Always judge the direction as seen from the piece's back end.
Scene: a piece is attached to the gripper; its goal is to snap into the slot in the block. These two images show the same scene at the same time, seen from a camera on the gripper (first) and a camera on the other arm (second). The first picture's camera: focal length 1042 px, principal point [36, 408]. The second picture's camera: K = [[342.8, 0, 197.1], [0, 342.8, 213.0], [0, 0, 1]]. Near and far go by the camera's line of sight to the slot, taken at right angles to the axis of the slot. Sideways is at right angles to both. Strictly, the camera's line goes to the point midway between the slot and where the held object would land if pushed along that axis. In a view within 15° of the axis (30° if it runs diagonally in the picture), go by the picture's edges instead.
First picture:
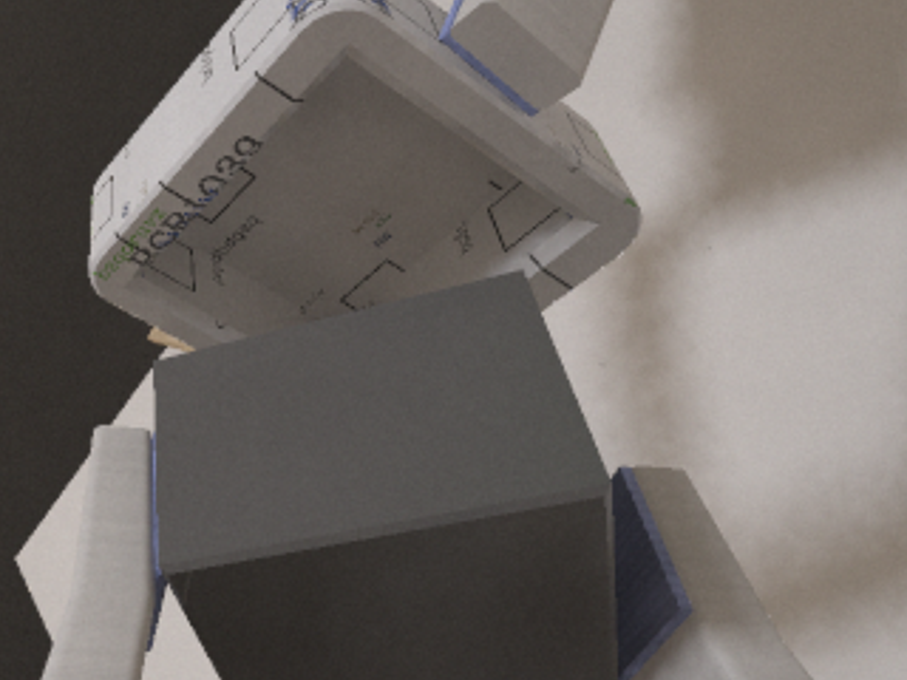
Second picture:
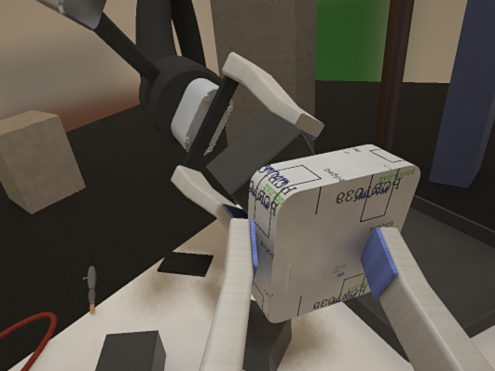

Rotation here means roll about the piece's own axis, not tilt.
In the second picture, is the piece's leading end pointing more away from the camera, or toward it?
Toward
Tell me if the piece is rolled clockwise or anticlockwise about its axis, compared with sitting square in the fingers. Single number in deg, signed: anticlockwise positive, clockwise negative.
25
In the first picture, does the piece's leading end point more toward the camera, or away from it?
Away
